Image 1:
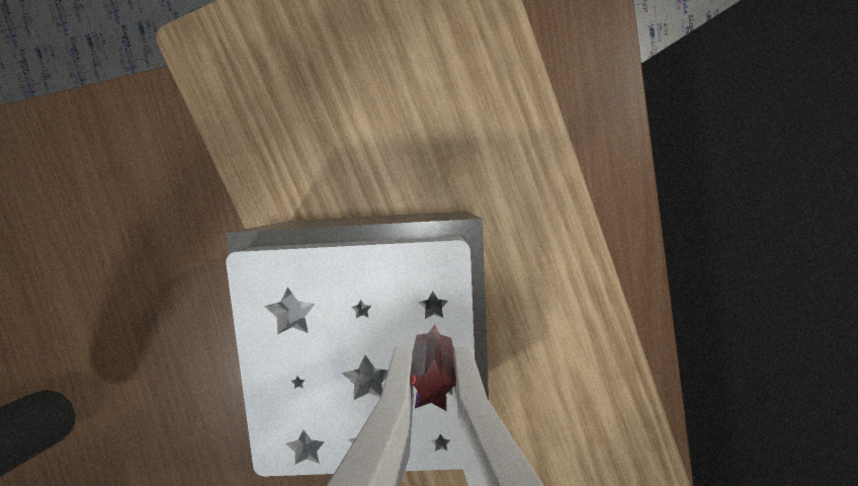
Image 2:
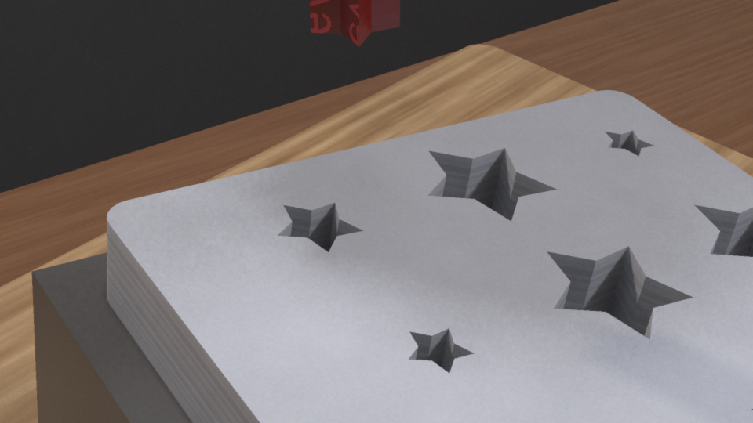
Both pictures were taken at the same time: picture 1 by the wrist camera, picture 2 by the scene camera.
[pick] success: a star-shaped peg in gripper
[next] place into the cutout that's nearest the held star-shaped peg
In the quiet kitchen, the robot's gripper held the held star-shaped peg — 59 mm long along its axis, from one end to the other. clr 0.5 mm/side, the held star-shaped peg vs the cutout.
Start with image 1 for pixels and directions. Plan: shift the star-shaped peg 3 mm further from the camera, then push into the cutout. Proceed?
No. That move goes the wrong way. Swing the star-shaped peg's back end 8.3° further from the camera, pivoting on its tip. Turn it 7.6° anticlockwise, as seen from its back end. Shift the star-shaped peg 3 mm nearer to the camera. Then guide it straight in.
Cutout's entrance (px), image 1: (433, 306)
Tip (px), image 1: (433, 342)
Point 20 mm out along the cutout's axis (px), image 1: (433, 316)
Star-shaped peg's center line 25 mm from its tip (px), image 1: (433, 357)
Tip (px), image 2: (353, 22)
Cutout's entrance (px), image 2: (317, 224)
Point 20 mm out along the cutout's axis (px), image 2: (326, 149)
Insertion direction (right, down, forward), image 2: [-0.13, 0.82, 0.55]
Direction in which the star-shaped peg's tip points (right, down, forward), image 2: [0.00, 0.79, 0.62]
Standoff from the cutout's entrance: 50 mm
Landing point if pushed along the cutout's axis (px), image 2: (328, 221)
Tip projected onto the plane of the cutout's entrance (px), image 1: (433, 310)
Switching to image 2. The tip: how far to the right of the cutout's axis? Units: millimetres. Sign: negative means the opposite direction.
2
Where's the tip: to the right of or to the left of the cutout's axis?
Right
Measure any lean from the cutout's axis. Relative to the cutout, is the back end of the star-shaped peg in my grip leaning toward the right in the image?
No
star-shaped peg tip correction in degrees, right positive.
-7.0
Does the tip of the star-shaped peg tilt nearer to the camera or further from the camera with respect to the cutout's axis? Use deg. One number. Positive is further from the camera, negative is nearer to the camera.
4.6
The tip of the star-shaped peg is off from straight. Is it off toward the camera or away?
away
